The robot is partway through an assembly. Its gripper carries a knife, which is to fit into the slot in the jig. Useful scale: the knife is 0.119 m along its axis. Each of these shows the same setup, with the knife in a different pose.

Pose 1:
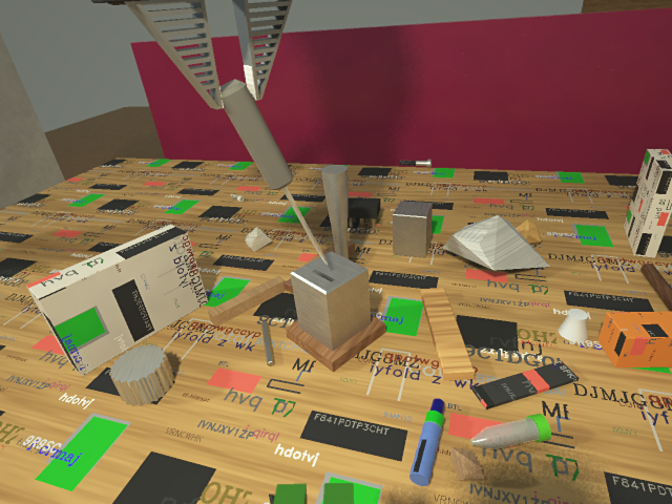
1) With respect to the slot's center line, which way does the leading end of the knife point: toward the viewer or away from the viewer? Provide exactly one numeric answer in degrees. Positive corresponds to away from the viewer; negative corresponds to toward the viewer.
5

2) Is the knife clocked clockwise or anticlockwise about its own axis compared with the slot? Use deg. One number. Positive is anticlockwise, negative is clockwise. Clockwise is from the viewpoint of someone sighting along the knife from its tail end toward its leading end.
-21

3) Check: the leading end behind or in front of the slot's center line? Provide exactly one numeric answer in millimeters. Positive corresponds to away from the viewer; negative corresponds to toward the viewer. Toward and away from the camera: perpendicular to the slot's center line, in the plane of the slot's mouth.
-0.7

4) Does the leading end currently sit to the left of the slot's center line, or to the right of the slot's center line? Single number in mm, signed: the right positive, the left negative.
1.9
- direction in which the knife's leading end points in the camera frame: [0.37, 0.73, 0.58]

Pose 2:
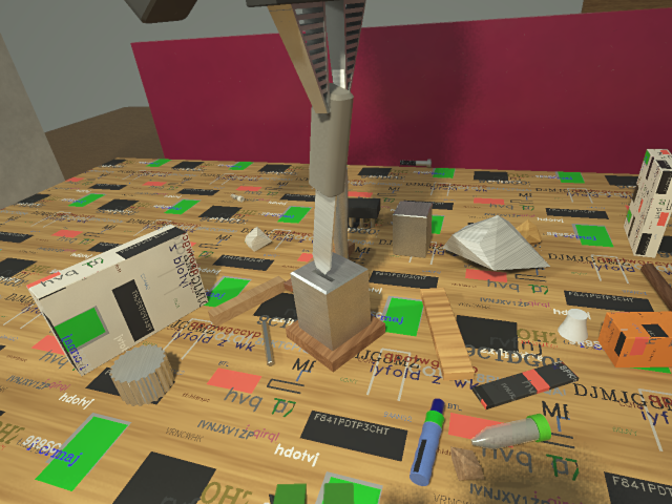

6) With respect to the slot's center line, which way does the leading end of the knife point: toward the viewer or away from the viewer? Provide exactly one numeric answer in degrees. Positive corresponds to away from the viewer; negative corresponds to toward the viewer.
9

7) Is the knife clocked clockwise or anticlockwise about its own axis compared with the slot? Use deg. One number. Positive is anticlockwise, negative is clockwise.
-3

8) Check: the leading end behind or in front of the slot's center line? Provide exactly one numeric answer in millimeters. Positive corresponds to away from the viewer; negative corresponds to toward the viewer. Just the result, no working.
2.0

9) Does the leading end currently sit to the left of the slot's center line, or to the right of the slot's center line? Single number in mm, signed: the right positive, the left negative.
-1.1
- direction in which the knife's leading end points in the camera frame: [-0.09, 0.77, 0.63]

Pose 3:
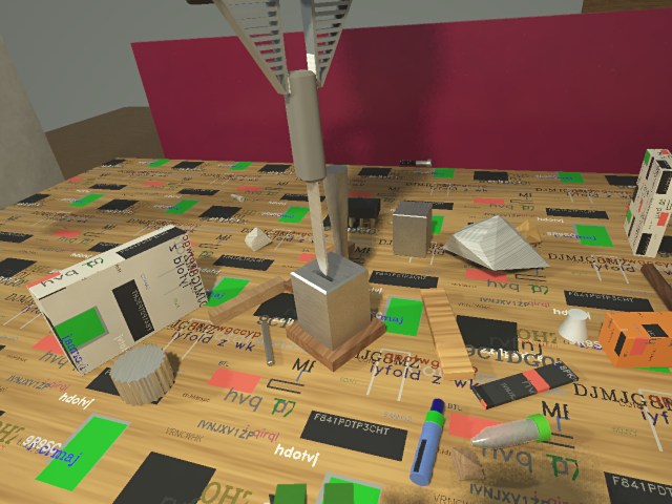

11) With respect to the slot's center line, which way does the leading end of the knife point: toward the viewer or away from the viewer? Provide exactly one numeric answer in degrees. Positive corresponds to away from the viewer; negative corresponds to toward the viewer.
-4

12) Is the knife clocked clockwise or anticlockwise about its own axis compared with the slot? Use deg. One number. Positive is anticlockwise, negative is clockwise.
-19

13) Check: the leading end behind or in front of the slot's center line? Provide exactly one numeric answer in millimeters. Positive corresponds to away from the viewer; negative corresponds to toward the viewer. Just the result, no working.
-7.9

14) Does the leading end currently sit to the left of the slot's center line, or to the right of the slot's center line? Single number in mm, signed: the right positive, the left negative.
0.3
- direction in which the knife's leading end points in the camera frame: [0.09, 0.88, 0.46]

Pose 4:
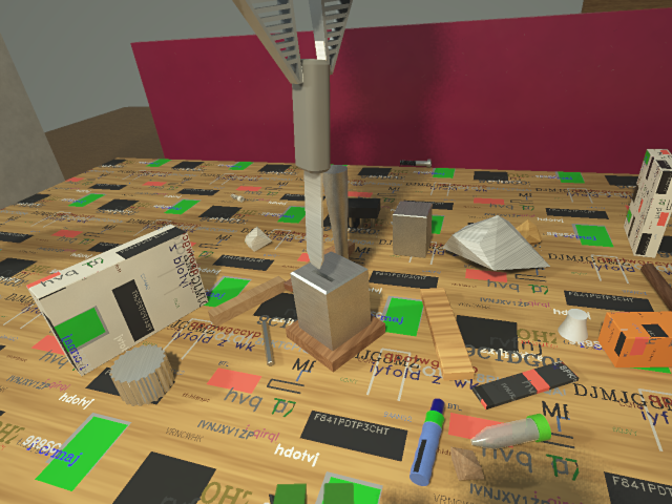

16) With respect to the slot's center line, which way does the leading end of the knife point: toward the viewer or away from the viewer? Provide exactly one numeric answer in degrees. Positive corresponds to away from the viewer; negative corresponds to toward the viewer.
-4

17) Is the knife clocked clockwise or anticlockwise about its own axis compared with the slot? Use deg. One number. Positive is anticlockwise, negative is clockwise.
-7

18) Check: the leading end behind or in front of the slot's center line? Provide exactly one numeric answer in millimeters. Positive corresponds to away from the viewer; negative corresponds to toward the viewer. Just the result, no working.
-8.2

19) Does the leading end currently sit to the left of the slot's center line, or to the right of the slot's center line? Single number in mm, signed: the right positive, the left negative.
-4.4
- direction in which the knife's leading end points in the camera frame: [-0.01, 0.89, 0.45]

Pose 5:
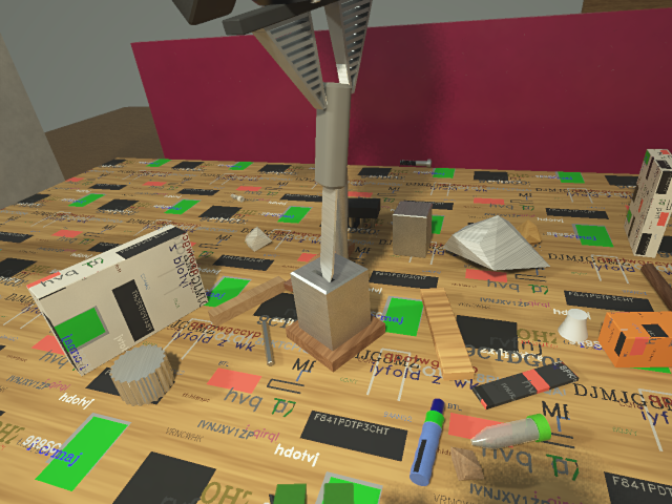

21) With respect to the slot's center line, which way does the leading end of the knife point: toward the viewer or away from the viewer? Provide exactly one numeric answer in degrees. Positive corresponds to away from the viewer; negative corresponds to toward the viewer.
-7

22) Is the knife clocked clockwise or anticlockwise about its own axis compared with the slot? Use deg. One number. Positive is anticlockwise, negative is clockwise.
-16

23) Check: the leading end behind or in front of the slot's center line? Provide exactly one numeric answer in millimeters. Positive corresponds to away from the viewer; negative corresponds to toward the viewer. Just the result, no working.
-6.7

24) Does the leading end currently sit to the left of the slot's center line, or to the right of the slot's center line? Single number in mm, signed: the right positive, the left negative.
1.7
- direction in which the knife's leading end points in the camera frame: [-0.05, 0.92, 0.39]

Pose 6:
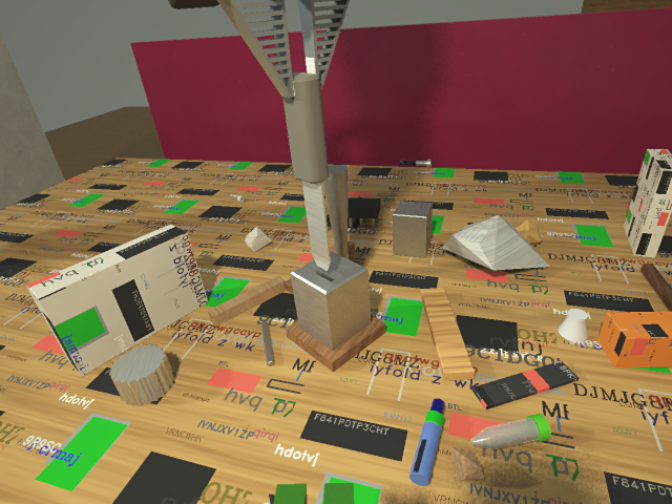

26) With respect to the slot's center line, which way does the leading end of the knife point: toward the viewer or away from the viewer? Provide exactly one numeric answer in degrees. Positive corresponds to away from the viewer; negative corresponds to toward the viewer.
0

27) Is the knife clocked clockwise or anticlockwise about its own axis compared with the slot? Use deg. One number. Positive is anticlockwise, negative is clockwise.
0

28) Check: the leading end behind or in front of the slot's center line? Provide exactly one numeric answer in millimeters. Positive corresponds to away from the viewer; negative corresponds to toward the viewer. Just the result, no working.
0.0

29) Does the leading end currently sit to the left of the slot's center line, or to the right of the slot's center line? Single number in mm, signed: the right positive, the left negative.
0.0
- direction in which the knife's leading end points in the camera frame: [0.07, 0.85, 0.52]

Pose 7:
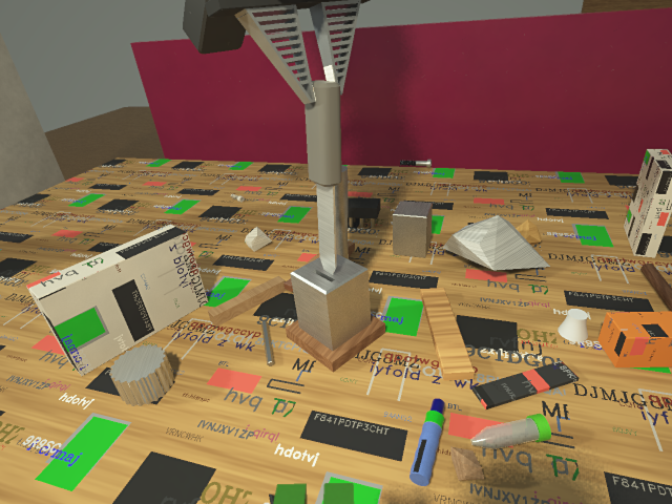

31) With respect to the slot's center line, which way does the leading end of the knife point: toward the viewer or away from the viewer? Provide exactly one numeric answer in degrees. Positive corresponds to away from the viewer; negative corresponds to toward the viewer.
-3

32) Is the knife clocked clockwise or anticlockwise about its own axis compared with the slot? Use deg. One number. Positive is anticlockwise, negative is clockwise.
-6

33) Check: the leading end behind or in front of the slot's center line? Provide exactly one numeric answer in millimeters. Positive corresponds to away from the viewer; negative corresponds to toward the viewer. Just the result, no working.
3.0

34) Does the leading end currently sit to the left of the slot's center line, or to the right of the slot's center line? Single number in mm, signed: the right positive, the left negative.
3.7
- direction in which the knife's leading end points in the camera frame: [0.01, 0.89, 0.46]
